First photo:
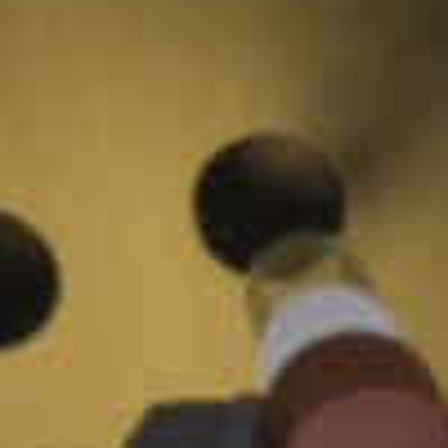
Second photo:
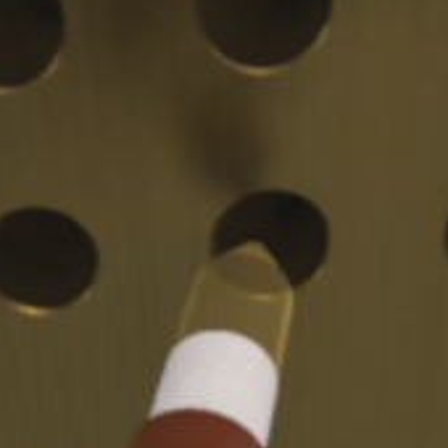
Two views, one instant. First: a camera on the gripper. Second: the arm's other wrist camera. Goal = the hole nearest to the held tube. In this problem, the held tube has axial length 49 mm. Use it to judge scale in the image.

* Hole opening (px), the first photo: [268, 209]
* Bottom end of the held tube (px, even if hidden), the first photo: [296, 261]
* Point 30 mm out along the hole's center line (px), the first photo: [236, 322]
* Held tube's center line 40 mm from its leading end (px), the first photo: [357, 430]
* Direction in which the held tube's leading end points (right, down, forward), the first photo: [-0.22, -0.27, 0.94]
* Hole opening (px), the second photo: [270, 246]
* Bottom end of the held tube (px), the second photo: [253, 253]
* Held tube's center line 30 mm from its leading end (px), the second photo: [211, 417]
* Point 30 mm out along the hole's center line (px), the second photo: [287, 405]
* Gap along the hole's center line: 6.9 mm
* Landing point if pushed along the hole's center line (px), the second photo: [251, 221]
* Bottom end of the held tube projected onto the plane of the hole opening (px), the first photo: [301, 237]
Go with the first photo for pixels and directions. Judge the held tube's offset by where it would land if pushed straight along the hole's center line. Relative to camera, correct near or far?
Near
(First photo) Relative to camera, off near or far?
Far
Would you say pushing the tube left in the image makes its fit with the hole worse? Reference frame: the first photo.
No
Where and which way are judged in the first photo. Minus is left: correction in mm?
-3.5 mm
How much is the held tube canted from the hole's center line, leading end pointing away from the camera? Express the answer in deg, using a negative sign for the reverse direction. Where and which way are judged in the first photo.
4
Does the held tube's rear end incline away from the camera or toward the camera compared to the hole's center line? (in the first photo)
Toward
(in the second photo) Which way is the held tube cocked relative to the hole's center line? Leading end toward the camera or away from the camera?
Away
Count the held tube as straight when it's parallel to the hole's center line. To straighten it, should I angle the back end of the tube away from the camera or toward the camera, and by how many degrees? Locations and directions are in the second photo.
Away from the camera, 2 degrees
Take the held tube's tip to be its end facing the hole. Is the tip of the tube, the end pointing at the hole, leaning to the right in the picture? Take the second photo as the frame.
Yes
